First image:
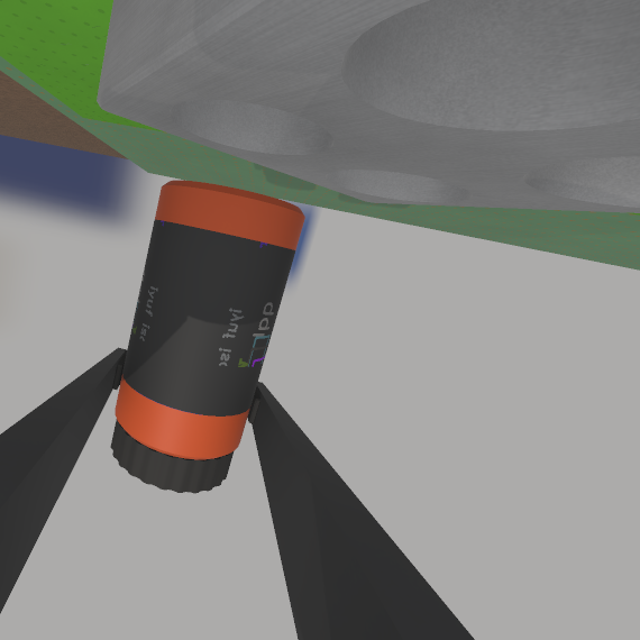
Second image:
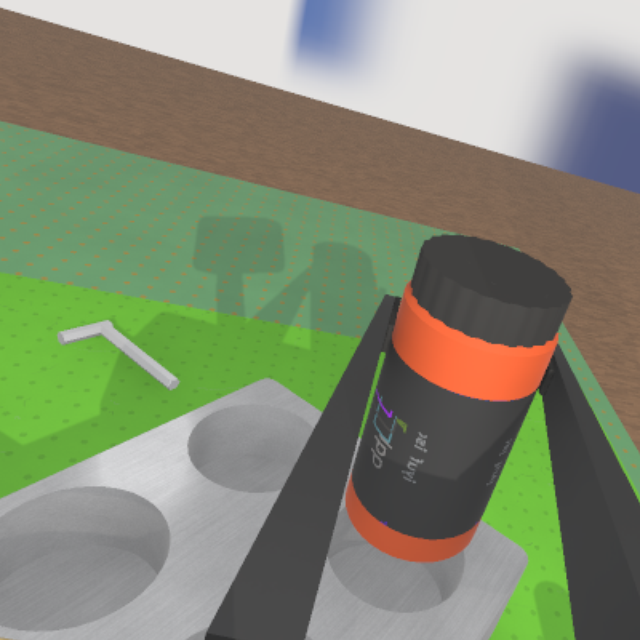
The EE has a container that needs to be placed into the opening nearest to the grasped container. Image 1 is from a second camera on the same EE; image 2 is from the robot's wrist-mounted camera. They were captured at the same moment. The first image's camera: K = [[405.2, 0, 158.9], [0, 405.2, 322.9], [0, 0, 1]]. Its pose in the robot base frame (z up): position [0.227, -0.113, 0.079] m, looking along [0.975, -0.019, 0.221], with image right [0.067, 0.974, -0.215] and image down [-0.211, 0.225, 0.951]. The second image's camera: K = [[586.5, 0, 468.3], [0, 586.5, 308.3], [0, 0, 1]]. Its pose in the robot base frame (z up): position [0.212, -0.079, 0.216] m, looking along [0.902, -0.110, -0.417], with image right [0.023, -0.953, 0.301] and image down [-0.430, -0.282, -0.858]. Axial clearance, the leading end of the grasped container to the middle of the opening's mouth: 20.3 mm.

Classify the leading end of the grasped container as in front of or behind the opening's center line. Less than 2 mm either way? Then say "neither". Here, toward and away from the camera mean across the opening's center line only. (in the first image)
neither
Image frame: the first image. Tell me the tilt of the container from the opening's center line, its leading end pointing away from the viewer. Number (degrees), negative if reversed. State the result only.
0.0
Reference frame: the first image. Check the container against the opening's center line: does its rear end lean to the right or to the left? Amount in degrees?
0.1 deg right
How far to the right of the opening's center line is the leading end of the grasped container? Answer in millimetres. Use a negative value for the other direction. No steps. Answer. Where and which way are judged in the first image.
0
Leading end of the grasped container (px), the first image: x=233, y=196
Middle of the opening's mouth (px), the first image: x=248, y=131
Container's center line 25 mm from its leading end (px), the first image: x=214, y=272
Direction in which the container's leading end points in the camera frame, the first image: [0.21, -0.95, -0.22]
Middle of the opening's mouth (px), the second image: x=397, y=547
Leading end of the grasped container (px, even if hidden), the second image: x=411, y=509
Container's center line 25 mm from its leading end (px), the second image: x=430, y=455
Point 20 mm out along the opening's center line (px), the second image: x=411, y=508
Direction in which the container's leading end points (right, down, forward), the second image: [-0.30, 0.86, 0.42]
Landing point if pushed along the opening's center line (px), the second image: x=396, y=549
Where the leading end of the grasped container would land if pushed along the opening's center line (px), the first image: x=249, y=130
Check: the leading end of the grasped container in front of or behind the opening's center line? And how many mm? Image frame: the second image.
1 mm in front
